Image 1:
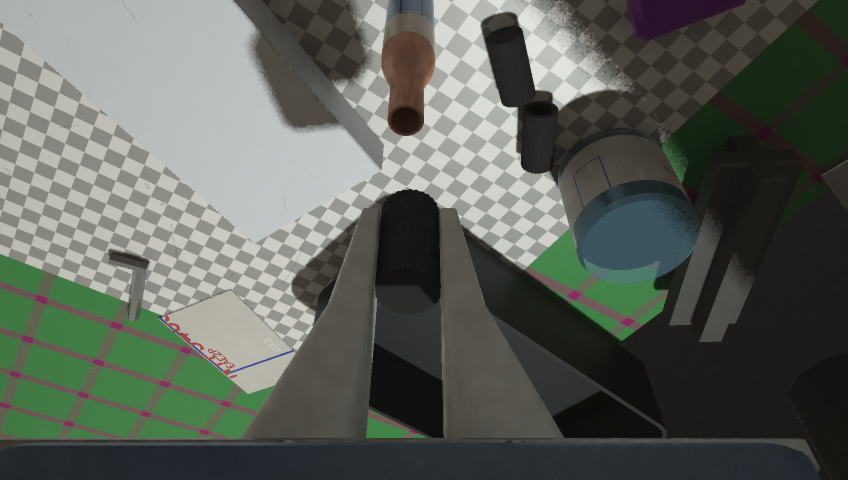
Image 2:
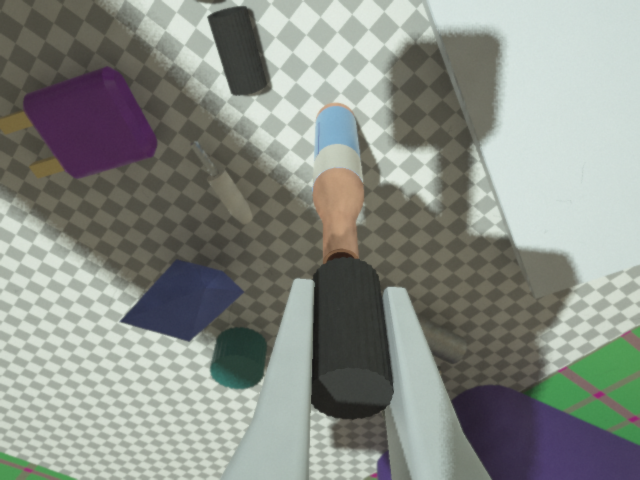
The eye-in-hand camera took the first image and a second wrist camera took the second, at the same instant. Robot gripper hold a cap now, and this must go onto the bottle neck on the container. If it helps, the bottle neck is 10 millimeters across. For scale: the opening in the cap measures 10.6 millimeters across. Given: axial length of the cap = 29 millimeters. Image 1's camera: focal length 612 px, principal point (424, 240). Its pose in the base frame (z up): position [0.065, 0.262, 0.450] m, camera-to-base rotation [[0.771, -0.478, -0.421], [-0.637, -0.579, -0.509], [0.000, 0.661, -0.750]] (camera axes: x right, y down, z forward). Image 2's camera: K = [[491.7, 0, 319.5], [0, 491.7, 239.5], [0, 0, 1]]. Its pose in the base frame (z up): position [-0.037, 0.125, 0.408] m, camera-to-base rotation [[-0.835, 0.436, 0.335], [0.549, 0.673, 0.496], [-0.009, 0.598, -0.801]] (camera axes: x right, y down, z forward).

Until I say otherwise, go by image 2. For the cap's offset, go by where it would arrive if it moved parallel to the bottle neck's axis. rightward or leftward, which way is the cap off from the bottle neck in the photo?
rightward

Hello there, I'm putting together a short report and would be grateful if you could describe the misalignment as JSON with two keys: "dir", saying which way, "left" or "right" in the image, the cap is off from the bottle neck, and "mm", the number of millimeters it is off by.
{"dir": "right", "mm": 0.9}

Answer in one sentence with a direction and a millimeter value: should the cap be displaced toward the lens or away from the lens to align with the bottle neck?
It should be displaced 13.5 mm away from the lens.

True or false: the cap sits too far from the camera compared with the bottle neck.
False
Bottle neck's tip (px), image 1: (405, 120)
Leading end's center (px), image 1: (410, 212)
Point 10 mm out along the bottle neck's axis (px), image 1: (404, 140)
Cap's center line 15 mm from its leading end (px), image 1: (409, 251)
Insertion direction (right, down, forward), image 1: [0.00, -0.66, 0.75]
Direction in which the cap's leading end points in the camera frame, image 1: [0.00, -0.65, 0.76]
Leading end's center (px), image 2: (345, 283)
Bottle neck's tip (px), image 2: (341, 263)
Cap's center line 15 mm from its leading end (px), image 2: (347, 335)
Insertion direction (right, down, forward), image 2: [0.01, -0.60, 0.80]
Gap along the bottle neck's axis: 23.2 mm
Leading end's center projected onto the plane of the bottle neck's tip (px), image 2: (342, 223)
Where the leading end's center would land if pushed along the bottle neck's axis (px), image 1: (411, 161)
